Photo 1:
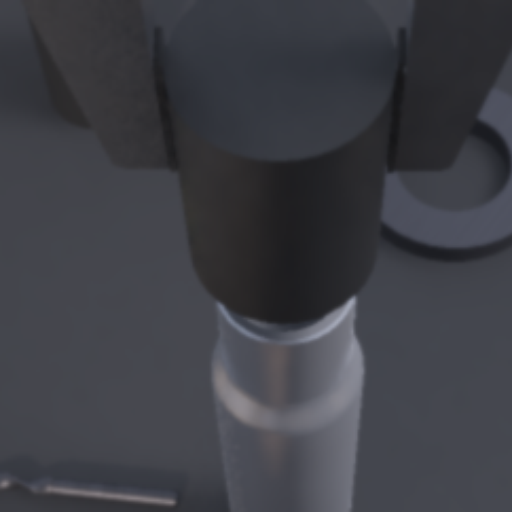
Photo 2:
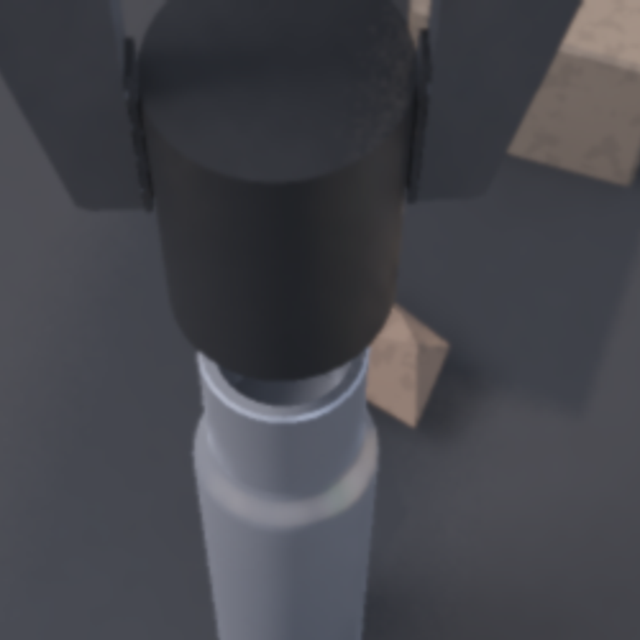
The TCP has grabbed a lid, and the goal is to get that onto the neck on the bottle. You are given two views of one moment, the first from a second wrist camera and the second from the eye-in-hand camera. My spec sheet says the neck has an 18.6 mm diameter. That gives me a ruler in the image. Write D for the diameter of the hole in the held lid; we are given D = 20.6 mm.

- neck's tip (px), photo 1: (285, 280)
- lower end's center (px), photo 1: (284, 242)
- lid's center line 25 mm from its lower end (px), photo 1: (280, 95)
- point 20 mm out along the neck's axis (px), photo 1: (282, 179)
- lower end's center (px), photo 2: (282, 284)
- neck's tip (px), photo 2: (283, 344)
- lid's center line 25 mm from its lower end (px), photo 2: (277, 104)
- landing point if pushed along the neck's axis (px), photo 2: (283, 337)
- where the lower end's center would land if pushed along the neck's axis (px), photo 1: (285, 286)
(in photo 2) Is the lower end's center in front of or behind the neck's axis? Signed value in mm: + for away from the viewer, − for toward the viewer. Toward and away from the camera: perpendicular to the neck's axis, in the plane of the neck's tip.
0.9
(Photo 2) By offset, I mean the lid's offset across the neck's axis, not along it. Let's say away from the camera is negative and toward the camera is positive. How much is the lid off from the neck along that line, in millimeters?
-0.9 mm
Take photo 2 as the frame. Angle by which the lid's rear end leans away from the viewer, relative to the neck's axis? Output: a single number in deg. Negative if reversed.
0
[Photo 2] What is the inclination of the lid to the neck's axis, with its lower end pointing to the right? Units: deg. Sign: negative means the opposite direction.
0
